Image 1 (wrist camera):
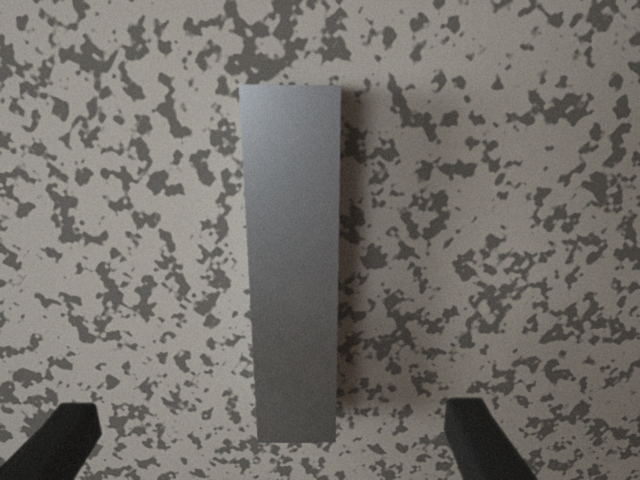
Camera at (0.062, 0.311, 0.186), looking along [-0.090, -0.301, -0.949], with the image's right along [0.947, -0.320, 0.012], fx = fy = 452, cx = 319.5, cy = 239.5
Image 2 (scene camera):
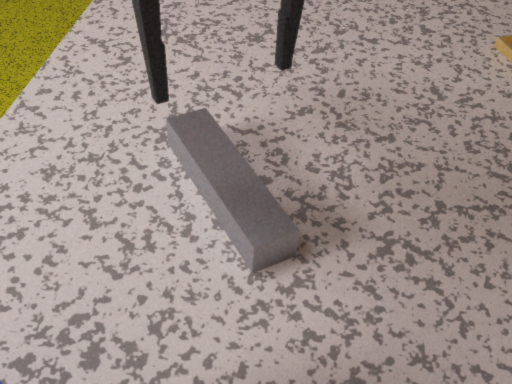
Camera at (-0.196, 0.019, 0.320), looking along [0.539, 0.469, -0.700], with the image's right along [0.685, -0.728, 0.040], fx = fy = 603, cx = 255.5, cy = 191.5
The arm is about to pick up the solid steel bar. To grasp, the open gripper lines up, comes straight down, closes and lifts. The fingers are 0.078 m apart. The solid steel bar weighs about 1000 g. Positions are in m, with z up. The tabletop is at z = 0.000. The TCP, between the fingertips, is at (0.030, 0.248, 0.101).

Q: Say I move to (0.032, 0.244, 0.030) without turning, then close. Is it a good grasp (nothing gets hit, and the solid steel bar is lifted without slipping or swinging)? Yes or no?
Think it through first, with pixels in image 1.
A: Open fingertips: (191, 296) and (398, 294)
Their height above the table: 0.030 m
Way in: clear.
Between the pads: nothing. They close 0.004 m short of it.
Answer: No
